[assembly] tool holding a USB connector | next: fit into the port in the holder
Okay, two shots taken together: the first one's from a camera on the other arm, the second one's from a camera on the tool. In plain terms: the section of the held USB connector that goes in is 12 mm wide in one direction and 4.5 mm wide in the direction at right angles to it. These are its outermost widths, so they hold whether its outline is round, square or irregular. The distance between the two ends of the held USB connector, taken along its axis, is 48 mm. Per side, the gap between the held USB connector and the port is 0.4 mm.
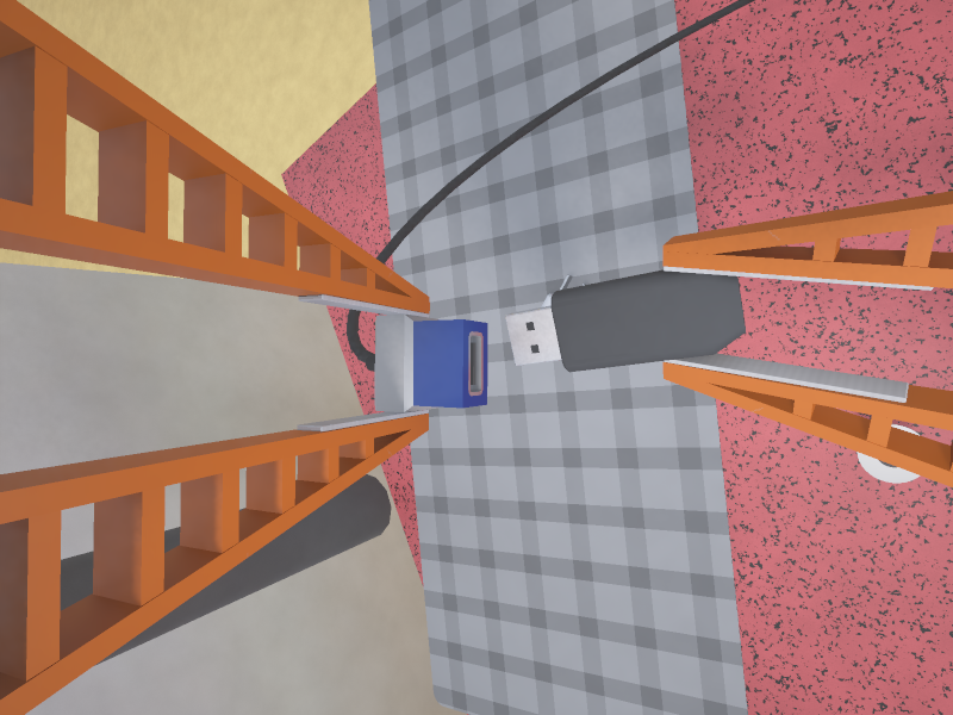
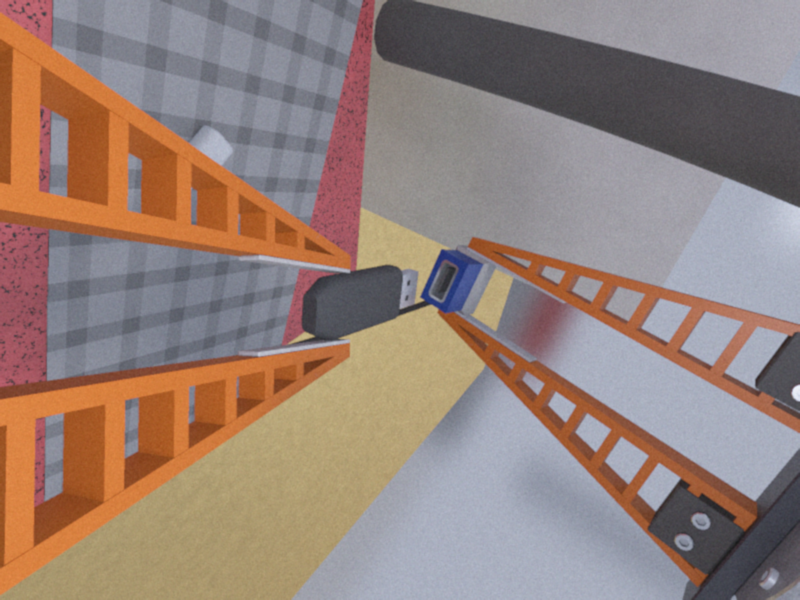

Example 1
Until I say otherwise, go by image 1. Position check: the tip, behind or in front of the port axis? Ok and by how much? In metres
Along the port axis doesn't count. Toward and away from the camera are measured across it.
behind, 0.008 m
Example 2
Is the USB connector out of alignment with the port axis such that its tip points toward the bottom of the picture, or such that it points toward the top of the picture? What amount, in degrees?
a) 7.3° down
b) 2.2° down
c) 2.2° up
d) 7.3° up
a
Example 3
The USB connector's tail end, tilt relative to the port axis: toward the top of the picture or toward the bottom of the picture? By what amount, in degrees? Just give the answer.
up, 7.3°
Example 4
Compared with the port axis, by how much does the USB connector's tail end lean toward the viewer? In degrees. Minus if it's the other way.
-0.3
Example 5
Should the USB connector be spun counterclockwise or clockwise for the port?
Clockwise
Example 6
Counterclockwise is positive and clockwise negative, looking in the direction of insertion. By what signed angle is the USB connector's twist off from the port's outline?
+14.1°
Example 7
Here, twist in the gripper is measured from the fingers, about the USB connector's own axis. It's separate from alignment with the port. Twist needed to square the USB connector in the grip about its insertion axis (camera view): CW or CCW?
CCW
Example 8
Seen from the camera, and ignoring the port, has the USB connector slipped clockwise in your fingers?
Yes
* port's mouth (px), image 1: (475, 363)
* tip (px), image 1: (513, 339)
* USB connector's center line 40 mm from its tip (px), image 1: (694, 310)
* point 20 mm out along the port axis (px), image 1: (560, 364)
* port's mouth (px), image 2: (443, 281)
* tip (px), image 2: (411, 286)
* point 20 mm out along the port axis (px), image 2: (413, 283)
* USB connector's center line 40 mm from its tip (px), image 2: (331, 307)
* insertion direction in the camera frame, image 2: [0.54, -0.06, 0.84]
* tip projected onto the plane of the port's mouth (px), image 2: (420, 285)
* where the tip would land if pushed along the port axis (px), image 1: (490, 339)
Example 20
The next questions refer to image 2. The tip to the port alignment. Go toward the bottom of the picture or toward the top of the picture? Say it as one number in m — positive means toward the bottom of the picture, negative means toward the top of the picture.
-0.001
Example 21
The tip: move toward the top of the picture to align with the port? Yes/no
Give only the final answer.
yes
